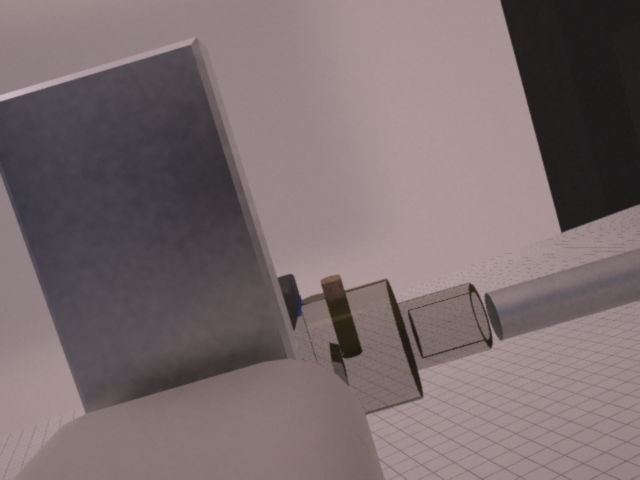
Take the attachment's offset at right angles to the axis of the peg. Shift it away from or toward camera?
Toward

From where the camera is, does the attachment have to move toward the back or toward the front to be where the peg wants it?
front

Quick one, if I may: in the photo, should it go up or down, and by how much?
Down, 1.1 mm
